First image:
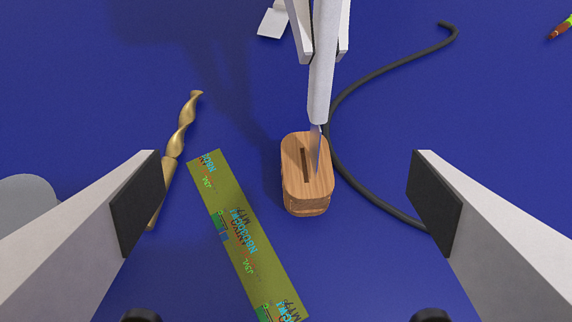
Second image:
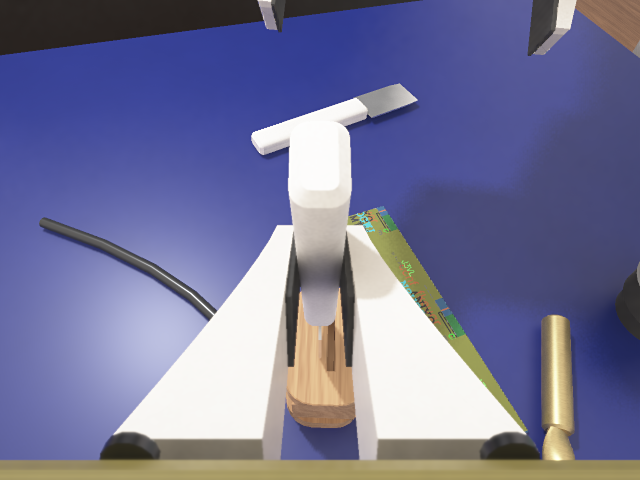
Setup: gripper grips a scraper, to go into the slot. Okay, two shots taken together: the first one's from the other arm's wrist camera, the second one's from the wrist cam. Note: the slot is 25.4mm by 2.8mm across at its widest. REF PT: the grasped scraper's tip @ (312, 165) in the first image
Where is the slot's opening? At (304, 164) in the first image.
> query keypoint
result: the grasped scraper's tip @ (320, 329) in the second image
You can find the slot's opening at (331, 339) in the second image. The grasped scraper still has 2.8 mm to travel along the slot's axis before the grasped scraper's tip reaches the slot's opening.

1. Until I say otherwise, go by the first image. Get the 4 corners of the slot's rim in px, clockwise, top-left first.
(300, 147), (304, 147), (308, 182), (304, 182)
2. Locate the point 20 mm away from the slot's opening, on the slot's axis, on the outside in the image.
(306, 147)
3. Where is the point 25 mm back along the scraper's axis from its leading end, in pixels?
(315, 135)
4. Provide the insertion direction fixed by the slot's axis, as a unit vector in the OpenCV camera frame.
[-0.01, 0.50, 0.87]
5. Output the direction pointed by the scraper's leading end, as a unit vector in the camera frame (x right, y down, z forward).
[-0.01, 0.68, 0.73]
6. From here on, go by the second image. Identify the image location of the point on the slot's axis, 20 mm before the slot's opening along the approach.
(333, 315)
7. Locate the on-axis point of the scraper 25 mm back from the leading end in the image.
(320, 313)
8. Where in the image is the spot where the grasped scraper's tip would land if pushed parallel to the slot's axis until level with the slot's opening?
(319, 333)
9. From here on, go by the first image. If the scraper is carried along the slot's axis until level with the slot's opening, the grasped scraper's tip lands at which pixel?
(312, 167)
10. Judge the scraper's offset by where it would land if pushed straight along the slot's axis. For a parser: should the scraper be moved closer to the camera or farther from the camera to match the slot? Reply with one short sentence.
It should be moved farther from the camera.
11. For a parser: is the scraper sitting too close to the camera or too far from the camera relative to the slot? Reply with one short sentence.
It is too close to the camera.
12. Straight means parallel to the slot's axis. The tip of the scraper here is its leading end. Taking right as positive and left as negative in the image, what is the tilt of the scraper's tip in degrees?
2°
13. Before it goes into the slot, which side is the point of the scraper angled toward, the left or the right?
It's angled toward the right.
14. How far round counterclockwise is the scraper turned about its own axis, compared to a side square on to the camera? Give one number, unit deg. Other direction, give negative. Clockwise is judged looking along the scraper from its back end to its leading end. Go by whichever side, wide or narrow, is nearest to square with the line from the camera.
14
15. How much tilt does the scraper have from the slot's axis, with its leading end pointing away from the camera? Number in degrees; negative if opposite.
-13
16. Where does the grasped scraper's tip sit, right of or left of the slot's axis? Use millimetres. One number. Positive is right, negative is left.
5
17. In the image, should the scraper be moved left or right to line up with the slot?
Left
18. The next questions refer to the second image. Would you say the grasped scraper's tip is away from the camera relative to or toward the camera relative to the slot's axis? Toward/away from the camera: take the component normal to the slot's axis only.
Away
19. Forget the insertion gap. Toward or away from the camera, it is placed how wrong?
Too far away from the camera
